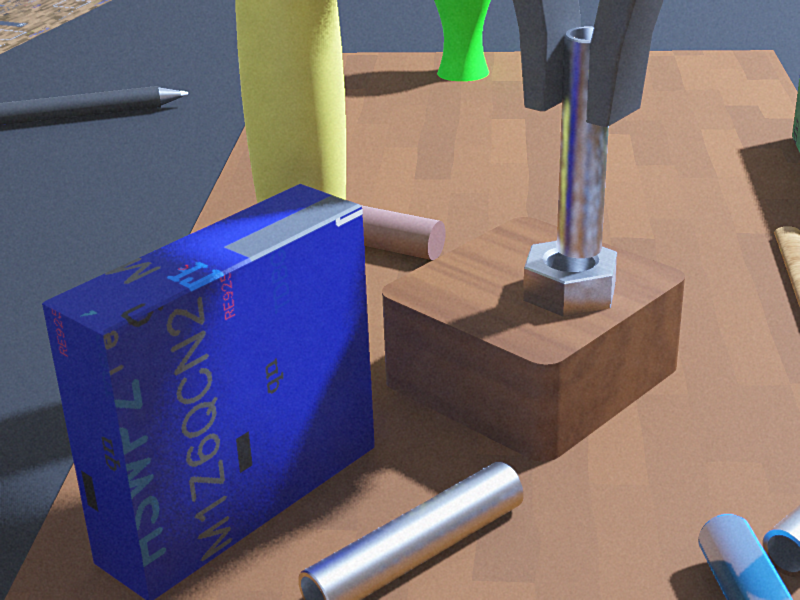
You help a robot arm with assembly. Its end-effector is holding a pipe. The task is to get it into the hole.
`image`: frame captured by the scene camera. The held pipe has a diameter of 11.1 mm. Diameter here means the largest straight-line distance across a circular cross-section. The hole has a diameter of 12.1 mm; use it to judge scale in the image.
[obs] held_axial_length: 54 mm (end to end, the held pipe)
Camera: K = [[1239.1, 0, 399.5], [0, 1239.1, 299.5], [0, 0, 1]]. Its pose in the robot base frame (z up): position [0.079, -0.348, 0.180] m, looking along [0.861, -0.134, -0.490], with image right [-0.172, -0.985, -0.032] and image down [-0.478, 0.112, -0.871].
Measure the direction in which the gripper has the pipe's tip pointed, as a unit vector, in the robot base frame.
[0.01, 0.00, -1.00]

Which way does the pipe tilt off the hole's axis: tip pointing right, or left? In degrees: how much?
0°

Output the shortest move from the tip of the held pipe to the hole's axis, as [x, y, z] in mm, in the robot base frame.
[0.9, 1.7, 0.0]
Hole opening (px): (570, 258)
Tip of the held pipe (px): (579, 247)
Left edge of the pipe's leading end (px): (556, 246)
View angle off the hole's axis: 63°
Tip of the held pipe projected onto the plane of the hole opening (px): (578, 259)
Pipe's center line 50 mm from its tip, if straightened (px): (587, 50)
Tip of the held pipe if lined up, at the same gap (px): (571, 246)
